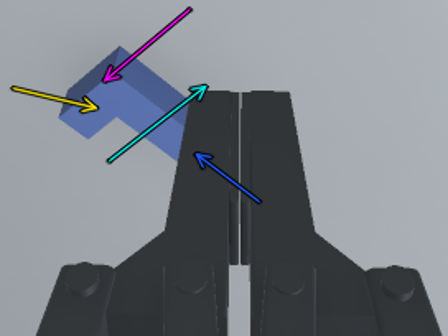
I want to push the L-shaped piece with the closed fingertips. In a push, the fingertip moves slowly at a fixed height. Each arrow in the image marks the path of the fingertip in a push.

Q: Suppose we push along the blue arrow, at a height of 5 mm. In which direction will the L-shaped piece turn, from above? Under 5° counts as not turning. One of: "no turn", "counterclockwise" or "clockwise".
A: no turn
